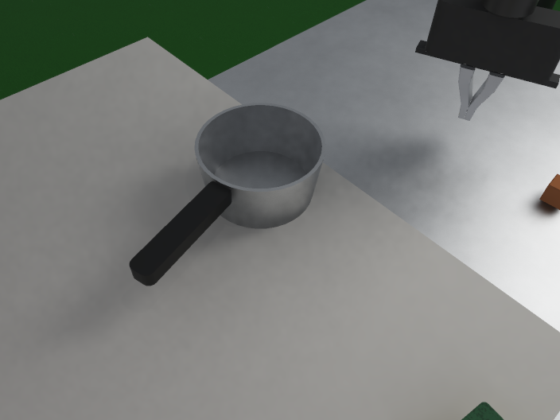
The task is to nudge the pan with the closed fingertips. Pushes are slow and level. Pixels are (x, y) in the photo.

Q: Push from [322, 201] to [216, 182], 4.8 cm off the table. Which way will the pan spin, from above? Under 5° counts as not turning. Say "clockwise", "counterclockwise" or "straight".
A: clockwise
